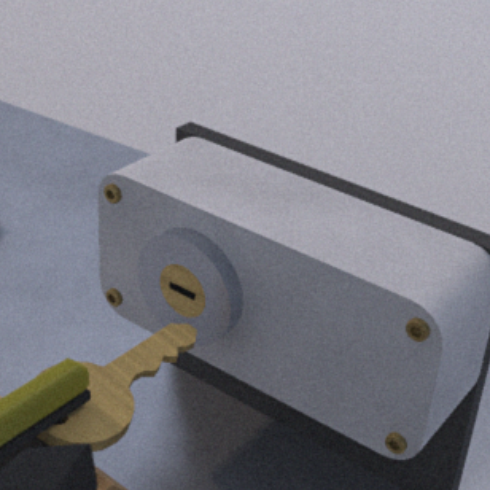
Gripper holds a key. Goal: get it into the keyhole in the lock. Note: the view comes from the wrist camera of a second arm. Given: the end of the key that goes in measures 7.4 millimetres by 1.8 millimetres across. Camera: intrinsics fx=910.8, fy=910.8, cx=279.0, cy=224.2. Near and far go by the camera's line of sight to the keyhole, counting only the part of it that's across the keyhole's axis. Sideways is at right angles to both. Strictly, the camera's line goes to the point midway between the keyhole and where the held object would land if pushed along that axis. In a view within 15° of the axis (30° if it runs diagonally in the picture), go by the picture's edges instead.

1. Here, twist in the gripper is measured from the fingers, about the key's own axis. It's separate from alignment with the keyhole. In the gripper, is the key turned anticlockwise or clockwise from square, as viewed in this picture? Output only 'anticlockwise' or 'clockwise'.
clockwise

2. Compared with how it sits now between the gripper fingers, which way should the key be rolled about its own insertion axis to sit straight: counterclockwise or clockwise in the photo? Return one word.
counterclockwise

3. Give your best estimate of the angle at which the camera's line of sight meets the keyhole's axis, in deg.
50 deg

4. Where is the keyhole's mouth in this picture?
(182, 290)

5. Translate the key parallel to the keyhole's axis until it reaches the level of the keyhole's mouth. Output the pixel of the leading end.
(224, 306)

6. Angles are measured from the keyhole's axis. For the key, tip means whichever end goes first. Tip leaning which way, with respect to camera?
Away from the camera.

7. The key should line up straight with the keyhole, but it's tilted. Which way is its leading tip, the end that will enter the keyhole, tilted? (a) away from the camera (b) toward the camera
a

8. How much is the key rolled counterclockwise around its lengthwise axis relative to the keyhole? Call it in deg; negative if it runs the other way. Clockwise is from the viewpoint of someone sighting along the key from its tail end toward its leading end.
-12

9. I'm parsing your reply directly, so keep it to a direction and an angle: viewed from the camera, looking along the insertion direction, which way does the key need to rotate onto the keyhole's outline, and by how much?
counterclockwise 12°

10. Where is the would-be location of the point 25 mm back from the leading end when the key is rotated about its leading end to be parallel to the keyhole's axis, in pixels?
(107, 390)

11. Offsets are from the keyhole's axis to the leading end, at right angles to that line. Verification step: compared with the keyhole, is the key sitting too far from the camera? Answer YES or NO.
NO

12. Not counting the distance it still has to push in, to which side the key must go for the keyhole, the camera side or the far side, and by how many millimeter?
To the far side, 9 mm.

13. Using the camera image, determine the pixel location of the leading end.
(192, 330)

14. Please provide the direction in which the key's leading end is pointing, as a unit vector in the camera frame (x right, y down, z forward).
[0.56, -0.34, 0.75]
